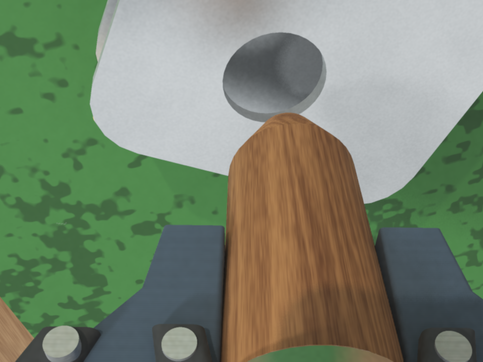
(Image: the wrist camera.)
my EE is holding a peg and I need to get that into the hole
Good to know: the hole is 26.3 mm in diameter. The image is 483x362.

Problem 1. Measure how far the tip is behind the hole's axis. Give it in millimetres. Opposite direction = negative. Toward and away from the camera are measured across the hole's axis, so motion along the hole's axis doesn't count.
-2.5
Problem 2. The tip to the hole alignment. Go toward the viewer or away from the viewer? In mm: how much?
2.5 mm away
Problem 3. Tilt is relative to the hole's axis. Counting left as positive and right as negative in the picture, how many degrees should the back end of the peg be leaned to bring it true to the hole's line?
-5.9°
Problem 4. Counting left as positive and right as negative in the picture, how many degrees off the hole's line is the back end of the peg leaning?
5.9°
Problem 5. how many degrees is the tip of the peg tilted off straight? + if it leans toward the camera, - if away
-7.2°
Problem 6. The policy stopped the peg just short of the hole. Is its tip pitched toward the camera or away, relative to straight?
Its tip is pitched away from the camera.
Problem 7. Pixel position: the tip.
(287,136)
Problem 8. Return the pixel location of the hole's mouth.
(274,80)
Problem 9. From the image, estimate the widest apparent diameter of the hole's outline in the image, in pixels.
105
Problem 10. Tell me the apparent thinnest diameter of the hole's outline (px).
87
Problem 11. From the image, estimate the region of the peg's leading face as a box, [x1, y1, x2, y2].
[259, 112, 315, 159]
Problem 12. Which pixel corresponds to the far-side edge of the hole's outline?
(286,119)
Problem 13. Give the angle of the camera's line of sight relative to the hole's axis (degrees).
34.2
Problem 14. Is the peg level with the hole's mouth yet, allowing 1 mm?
No
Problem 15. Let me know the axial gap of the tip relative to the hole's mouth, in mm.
25.5
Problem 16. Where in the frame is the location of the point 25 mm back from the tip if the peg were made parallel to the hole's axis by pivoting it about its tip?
(312,220)
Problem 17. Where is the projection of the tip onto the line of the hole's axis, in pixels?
(294,143)
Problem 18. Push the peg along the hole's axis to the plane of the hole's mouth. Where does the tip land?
(268,73)
